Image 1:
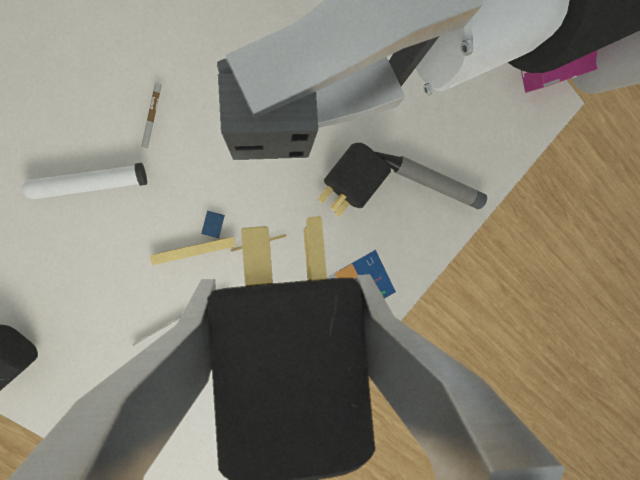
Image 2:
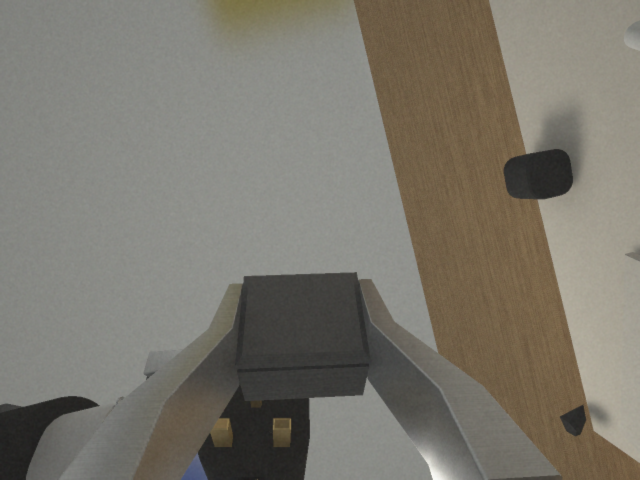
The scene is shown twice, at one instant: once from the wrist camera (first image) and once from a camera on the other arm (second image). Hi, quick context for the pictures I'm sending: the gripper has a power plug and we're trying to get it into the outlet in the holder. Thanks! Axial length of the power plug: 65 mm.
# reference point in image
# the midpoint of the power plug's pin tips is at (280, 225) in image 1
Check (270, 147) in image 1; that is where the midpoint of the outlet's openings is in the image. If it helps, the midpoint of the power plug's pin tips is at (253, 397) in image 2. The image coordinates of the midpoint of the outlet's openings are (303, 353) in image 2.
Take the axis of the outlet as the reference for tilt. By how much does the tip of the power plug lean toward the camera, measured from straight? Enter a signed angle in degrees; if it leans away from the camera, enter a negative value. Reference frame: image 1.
-3°
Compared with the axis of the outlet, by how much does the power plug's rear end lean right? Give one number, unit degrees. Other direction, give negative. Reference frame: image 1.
1
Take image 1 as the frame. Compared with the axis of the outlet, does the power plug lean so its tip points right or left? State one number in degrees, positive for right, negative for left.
-1
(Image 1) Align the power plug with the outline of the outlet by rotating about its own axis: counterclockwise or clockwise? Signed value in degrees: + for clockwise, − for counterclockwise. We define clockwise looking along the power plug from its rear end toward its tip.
2
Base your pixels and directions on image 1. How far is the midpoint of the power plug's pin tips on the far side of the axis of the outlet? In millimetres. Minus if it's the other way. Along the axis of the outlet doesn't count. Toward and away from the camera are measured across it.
-18.9
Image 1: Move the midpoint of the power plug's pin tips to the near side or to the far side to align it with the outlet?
Far side
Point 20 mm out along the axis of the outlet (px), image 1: (274, 204)
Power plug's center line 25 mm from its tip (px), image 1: (286, 308)
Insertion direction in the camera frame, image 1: [-0.06, -1.00, 0.03]
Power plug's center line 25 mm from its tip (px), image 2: (256, 424)
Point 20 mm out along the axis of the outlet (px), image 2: (303, 381)
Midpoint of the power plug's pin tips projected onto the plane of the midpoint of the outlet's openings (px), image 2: (244, 359)
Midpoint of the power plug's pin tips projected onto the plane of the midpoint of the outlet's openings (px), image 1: (274, 131)
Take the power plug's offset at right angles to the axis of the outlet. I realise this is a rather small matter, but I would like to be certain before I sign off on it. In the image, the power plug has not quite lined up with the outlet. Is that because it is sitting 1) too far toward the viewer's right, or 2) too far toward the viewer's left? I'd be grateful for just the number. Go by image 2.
2
